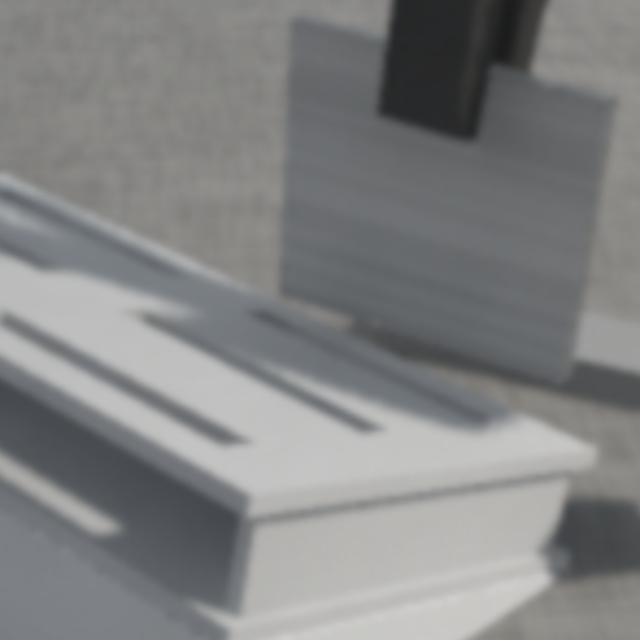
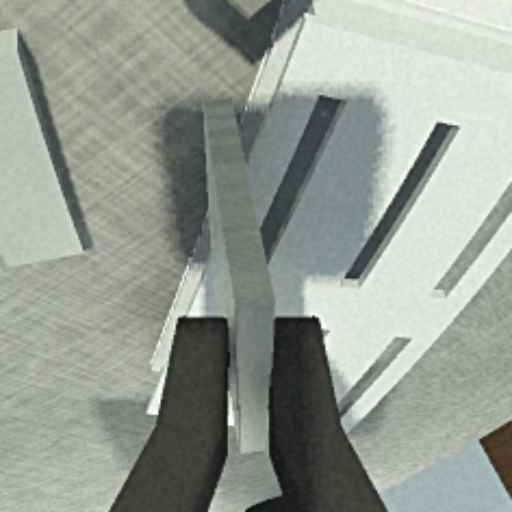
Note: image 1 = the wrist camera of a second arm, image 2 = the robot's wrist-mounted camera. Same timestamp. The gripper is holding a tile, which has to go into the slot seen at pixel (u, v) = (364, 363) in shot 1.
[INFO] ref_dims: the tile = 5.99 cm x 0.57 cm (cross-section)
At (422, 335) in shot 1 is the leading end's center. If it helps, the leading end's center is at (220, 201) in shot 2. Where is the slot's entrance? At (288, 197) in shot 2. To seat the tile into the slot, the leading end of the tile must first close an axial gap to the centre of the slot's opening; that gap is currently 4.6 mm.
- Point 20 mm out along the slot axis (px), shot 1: (384, 252)
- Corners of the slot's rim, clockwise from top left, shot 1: (240, 310), (265, 310), (498, 420), (475, 422)
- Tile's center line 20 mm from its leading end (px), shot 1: (433, 229)
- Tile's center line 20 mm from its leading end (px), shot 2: (232, 270)
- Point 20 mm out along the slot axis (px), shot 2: (292, 261)
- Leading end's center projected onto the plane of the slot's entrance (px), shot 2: (221, 187)
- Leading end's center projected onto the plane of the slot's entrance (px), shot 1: (417, 358)
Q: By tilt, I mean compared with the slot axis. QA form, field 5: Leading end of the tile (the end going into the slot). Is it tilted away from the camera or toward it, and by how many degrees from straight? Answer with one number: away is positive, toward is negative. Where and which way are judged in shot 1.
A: 7°
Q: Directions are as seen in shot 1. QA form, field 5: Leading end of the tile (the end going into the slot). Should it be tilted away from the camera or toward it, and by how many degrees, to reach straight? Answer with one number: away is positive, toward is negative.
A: -7°
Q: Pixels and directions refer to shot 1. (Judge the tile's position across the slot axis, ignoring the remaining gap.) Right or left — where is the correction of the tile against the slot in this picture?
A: Left
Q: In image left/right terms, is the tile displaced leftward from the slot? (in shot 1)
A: No
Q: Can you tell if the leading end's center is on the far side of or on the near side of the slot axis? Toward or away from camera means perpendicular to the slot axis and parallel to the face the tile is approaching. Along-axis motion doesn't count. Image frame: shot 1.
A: Far side
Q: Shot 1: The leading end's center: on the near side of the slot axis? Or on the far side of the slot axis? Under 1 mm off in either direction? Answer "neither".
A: Far side
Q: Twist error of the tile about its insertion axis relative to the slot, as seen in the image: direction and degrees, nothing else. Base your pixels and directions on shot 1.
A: counterclockwise 16°
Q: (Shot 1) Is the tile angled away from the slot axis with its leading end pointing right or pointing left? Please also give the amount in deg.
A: 5 degrees right
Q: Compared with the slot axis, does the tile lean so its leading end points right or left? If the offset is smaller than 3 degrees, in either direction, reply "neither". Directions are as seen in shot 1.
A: Right
